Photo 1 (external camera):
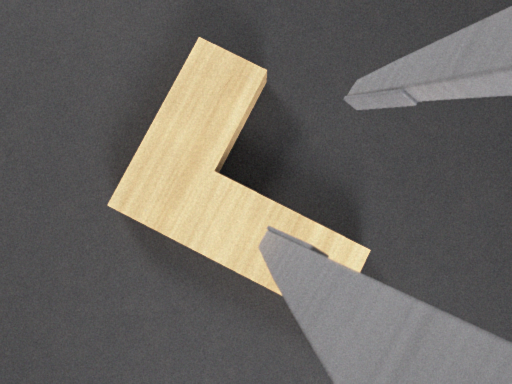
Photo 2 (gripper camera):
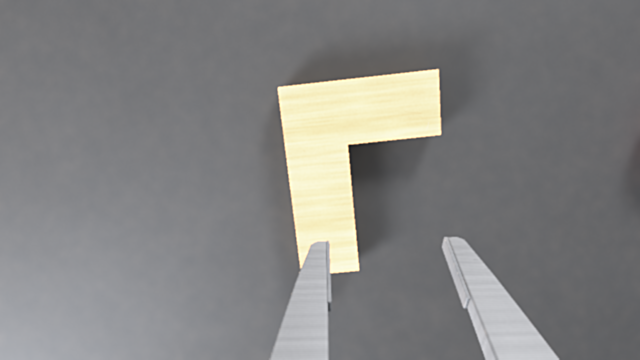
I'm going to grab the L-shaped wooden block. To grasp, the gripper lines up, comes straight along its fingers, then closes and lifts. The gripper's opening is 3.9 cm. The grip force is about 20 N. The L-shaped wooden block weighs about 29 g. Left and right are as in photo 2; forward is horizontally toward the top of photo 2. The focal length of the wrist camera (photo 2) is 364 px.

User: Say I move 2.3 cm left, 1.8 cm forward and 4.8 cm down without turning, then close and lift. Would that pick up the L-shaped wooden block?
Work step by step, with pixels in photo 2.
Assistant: Open fingertips: [279, 168] and [362, 165]
Their height above the table: 1.2 cm
Way in: clear.
The fingers overlap it by 0.2 cm from their tips.
Width at the pads: 2.8 cm
Once gripped, the pads press on it about 5° from head-on.
Weight: about 29 g
Center of mass: [341, 158]
The pads can hold that.
Answer: Yes.

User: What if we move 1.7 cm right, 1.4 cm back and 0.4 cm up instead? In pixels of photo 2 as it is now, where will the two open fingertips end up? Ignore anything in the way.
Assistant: [379, 289] and [494, 286]

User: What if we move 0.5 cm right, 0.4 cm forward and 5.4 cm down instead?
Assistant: [340, 194] and [420, 192]
